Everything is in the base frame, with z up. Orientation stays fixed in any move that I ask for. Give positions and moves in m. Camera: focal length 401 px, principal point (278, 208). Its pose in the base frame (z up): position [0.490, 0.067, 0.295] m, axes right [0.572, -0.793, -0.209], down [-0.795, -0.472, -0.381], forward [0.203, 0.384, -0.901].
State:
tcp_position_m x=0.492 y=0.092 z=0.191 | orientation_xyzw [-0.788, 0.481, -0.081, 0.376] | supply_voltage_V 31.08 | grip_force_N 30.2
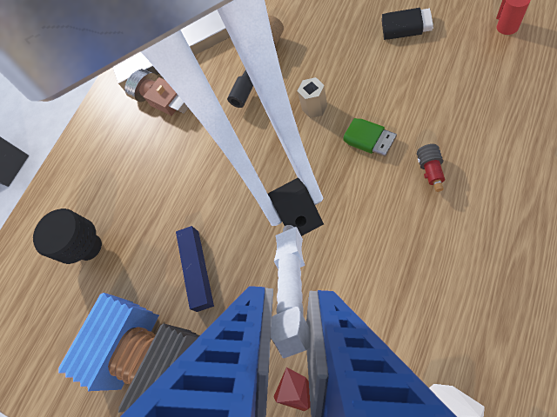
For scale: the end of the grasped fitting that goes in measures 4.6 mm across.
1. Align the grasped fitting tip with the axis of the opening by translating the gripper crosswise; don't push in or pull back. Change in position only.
x=0.001 y=-0.011 z=-0.011
